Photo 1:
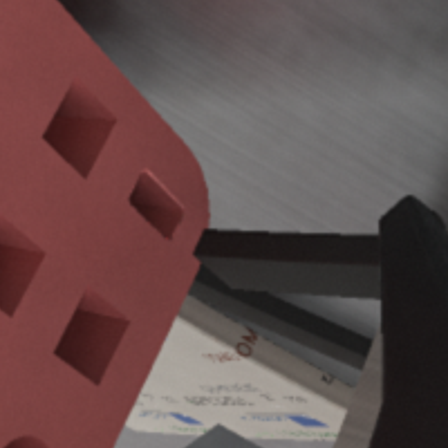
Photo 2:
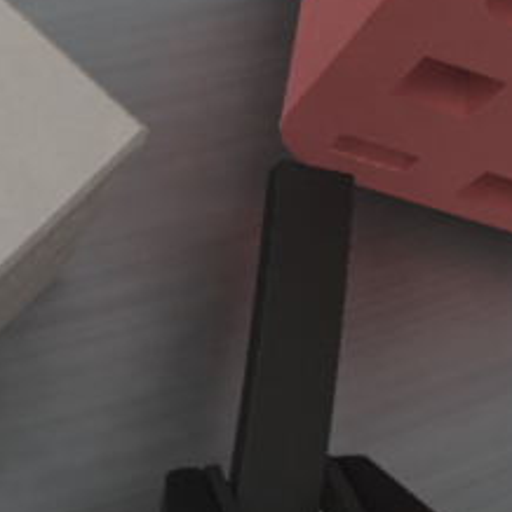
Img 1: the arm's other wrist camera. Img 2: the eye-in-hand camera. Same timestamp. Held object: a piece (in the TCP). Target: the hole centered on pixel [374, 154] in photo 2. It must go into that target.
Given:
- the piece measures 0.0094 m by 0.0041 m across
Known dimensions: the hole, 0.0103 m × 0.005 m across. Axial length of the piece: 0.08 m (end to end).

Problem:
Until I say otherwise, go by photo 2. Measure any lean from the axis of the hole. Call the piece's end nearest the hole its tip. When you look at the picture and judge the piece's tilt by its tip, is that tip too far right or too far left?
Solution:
The tip is too far left.
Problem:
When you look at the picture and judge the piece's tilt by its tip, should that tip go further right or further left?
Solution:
The tip should go further right.
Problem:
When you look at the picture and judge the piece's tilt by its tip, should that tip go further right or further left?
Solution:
The tip should go further right.
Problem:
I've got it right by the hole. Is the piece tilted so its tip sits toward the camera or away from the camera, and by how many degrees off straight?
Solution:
Tip toward the camera, 2°
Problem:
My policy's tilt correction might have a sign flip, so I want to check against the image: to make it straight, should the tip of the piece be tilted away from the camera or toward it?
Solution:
The tip should be tilted away from the camera.
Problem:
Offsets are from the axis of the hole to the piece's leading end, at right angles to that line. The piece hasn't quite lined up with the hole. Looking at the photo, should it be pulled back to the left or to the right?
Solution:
It should be pulled back to the right.
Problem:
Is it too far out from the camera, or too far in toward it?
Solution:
Too far in toward the camera, 5.1 mm.
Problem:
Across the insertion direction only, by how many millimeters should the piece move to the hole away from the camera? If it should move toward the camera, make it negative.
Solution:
+5.1 mm
